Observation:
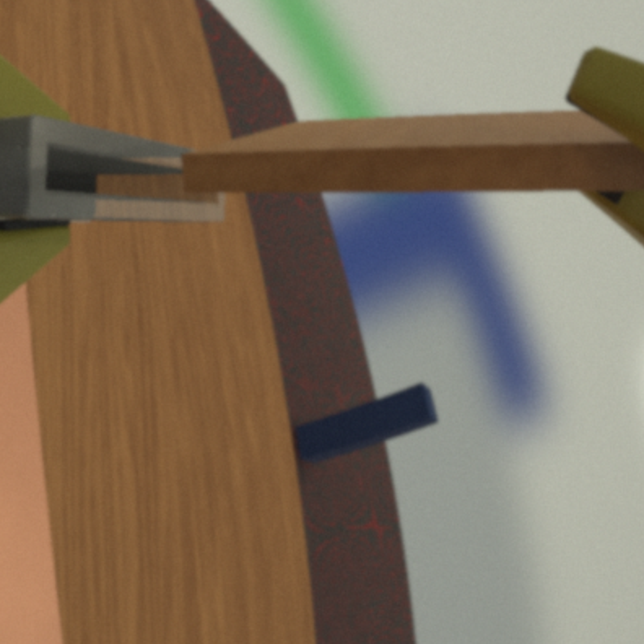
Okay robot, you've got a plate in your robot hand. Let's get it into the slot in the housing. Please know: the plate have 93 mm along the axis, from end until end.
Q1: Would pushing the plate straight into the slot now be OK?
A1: Not yet. Turn the plate 13° clockwise, as seen from its tail end. Shift the plate 5.7 mm toward the bottom of the picture and 4.6 mm toward the viewer. Then push it straight in.
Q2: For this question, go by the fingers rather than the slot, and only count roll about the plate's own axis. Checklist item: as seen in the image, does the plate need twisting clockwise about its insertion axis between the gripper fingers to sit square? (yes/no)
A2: Yes
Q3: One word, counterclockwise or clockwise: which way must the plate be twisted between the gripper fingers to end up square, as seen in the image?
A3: clockwise
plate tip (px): (255, 148)
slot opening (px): (151, 180)
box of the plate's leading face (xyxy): [180, 121, 301, 192]
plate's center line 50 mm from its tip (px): (533, 140)
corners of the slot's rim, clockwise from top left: (49, 146), (218, 174), (217, 202), (48, 190)
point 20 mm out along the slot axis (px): (248, 180)
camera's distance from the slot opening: 12.2 cm
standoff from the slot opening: 19.5 mm
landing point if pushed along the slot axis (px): (163, 151)
